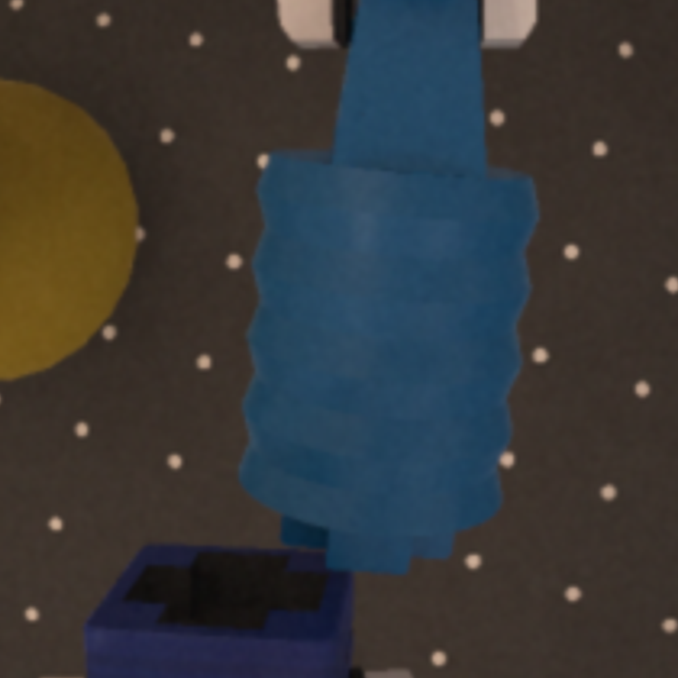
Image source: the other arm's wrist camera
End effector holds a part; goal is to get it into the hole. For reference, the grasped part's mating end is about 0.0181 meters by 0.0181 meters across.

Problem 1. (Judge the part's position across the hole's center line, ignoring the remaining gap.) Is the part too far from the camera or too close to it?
Too far from the camera, by 5 mm.
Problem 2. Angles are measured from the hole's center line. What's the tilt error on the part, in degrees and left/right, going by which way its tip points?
5.0° left
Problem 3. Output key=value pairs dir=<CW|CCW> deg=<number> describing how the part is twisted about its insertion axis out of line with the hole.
dir=CCW deg=5.6
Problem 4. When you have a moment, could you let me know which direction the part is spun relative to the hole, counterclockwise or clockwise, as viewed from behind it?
Counterclockwise
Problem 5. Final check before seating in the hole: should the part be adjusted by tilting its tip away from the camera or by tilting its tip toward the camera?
It should be adjusted by tilting its tip 3.8° toward the camera.
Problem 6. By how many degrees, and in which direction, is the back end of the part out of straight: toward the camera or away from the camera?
3.8°, toward the camera
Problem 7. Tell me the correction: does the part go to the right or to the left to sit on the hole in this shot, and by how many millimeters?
To the left, 15 millimeters
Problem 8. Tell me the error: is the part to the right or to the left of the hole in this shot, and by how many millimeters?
To the right, 15 millimeters
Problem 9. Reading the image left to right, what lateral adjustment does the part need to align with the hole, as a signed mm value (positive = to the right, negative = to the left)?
-15 mm
